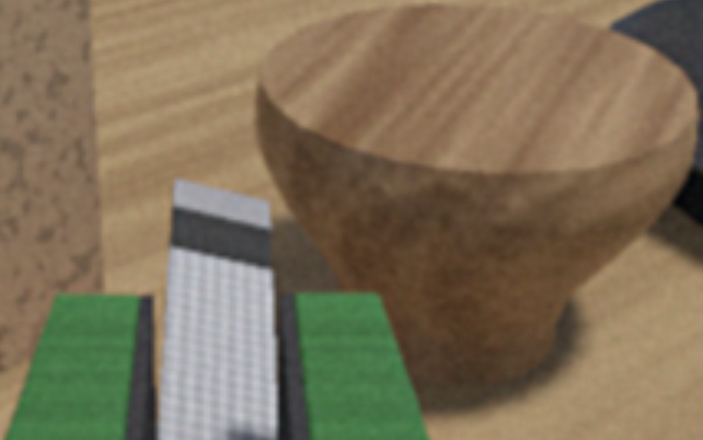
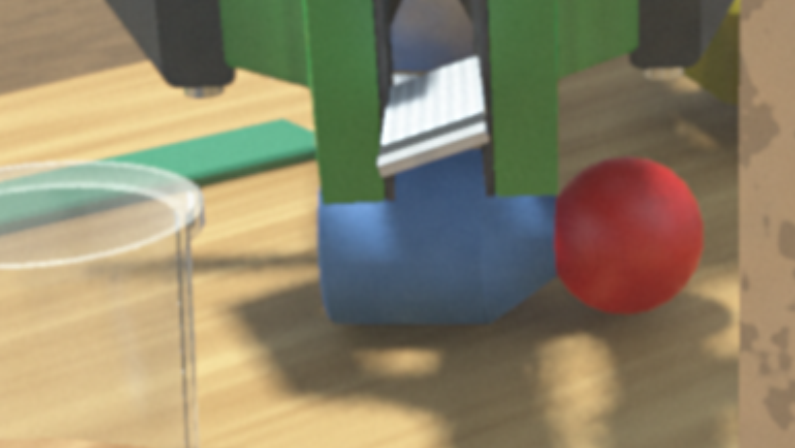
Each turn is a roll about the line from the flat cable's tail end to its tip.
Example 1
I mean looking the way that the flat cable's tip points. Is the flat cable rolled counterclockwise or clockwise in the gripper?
clockwise
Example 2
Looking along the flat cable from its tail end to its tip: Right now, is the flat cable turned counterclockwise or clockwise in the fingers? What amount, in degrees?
16.1° clockwise
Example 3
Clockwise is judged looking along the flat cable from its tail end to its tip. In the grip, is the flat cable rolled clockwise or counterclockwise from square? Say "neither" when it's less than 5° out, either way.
clockwise
